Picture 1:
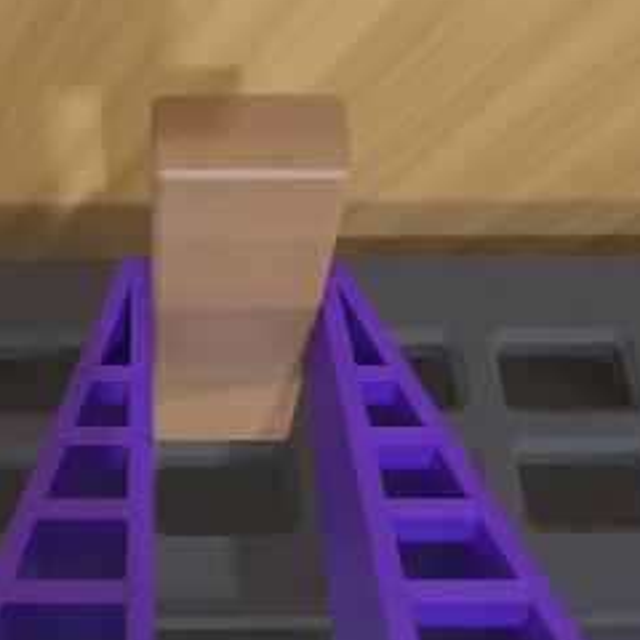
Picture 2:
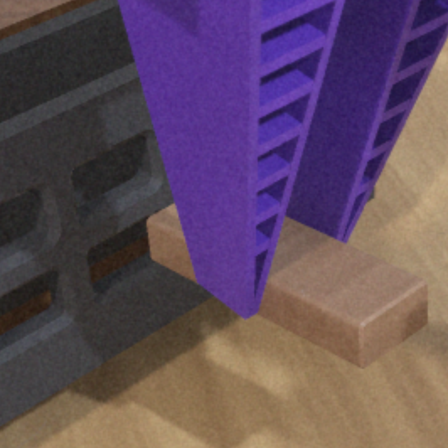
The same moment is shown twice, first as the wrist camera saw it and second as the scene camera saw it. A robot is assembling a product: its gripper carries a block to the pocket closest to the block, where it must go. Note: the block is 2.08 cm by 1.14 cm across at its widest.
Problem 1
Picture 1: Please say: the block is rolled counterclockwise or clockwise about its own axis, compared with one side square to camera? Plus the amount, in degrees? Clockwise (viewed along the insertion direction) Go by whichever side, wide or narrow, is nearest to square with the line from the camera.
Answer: 8° counterclockwise
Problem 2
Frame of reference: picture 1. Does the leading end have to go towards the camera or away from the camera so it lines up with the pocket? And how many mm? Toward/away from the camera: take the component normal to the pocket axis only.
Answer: 5 mm towards
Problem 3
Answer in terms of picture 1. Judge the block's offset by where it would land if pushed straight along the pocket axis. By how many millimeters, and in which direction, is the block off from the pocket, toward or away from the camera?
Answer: 5 mm away from the camera
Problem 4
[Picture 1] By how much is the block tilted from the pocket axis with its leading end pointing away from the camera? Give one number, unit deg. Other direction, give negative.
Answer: -1
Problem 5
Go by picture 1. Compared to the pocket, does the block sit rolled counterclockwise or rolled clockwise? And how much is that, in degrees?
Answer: 0°
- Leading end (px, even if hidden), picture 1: (217, 408)
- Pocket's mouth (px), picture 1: (221, 486)
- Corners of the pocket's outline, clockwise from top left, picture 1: (153, 451), (285, 450), (291, 523), (153, 524)
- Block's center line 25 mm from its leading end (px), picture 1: (228, 322)
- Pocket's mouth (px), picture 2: (118, 178)
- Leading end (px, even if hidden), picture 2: (182, 220)
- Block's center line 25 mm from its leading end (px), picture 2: (260, 258)
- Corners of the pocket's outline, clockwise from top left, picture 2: (75, 172), (151, 134), (158, 183), (84, 222)
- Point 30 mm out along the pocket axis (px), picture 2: (207, 218)
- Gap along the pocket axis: 19 mm
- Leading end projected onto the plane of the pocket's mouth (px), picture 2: (126, 195)
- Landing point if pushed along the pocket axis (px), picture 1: (211, 458)
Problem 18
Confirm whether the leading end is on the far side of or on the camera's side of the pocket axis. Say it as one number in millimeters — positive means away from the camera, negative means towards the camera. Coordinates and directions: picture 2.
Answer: 4
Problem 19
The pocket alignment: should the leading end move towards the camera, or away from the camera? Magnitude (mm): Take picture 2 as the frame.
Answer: 4 mm towards
